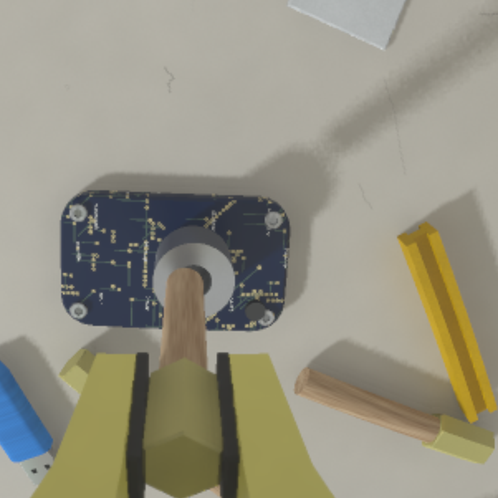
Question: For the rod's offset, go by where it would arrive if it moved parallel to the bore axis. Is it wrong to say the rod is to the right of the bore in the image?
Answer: Yes
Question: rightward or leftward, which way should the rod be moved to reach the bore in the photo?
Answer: rightward
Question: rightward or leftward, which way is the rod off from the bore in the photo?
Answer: leftward
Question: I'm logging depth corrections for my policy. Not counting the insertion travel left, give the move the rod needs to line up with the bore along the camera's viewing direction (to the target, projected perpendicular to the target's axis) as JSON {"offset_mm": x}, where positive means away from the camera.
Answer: {"offset_mm": 3.1}
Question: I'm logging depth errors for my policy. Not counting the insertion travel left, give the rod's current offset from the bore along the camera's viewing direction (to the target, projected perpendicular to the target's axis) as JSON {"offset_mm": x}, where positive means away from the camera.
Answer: {"offset_mm": -3.1}
